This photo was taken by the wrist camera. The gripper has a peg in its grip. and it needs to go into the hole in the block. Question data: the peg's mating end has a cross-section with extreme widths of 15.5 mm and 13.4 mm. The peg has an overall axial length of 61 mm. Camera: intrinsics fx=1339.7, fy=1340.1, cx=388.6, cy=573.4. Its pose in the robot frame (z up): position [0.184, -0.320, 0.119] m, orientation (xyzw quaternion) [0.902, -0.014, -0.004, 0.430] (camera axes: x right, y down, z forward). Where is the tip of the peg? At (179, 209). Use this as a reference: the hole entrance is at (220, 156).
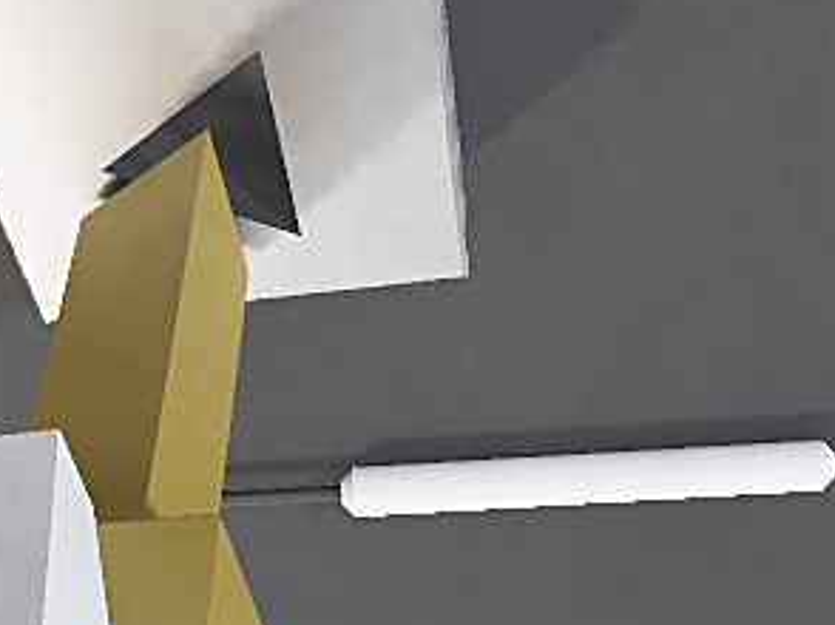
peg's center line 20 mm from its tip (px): (150, 374)
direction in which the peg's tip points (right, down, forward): [0.02, -0.81, 0.59]
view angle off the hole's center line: 34.2 deg
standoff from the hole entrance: 1.7 mm
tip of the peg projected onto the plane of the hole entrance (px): (181, 197)
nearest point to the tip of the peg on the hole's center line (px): (219, 167)
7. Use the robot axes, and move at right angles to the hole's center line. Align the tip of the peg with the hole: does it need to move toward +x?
yes
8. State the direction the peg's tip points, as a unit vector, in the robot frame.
[0.03, 0.05, -1.00]
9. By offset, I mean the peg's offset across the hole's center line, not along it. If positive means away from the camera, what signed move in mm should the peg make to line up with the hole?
-4.9 mm
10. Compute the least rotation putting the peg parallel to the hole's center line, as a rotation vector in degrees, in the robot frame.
[-3, 2, 0]
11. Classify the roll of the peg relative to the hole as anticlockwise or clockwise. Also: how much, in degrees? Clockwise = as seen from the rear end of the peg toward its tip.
0.0 deg
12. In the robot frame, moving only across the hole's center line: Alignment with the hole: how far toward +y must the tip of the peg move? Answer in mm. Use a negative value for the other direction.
4.1
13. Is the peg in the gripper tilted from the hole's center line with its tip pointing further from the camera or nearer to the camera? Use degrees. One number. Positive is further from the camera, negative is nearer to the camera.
-3.4
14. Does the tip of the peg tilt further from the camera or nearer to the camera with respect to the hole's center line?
nearer
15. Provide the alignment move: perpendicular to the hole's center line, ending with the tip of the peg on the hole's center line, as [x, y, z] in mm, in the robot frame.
[4.0, 4.1, 0.0]
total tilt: 3.5 deg
